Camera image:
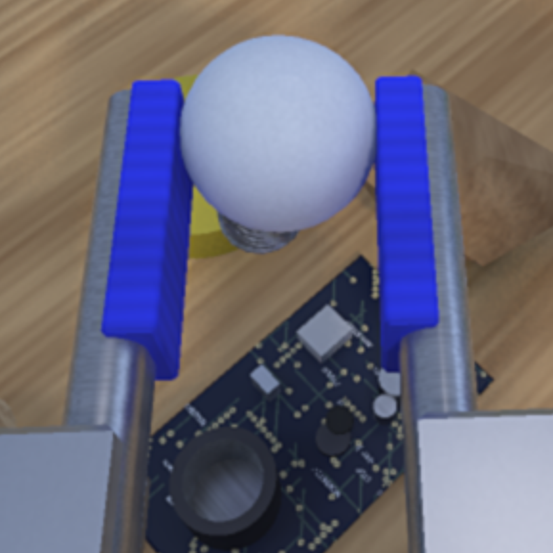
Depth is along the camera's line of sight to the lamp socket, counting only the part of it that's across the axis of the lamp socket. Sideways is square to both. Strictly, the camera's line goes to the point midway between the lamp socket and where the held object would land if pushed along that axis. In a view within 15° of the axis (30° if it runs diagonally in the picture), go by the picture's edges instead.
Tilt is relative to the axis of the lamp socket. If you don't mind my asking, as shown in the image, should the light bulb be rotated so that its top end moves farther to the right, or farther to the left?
Its top end should move 7.3° farther to the left.
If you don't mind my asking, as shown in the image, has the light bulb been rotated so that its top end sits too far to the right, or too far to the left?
Its top end sits 7.3° too far to the right.
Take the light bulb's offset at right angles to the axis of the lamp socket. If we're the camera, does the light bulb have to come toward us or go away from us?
toward us
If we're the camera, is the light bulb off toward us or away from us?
away from us
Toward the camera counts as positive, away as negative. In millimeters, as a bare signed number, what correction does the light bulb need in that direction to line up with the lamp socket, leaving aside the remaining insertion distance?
26
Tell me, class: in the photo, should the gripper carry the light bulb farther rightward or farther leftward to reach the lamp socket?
It should carry it farther leftward.
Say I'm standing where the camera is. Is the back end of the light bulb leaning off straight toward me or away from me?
Toward
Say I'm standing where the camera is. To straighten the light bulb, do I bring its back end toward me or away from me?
Away
